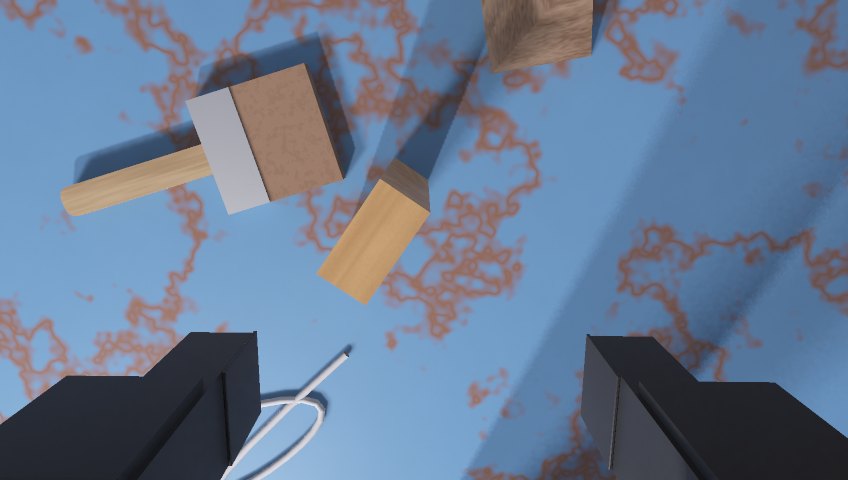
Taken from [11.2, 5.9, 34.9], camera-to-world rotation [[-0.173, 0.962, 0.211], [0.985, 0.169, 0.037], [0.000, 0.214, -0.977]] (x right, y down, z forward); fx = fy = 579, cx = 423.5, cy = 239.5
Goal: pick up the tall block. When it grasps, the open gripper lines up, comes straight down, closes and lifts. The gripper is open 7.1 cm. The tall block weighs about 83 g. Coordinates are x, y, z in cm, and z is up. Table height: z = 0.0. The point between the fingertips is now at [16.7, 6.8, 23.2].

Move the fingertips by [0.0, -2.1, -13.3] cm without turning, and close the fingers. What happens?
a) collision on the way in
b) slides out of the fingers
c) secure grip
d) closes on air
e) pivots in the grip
c

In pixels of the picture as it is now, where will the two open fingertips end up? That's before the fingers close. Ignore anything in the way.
[296, 232] and [457, 234]

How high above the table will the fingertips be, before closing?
9.9 cm

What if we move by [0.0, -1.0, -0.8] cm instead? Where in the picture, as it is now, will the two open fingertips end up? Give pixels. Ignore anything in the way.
[226, 349] and [531, 352]

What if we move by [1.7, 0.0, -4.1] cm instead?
[291, 362] and [532, 364]
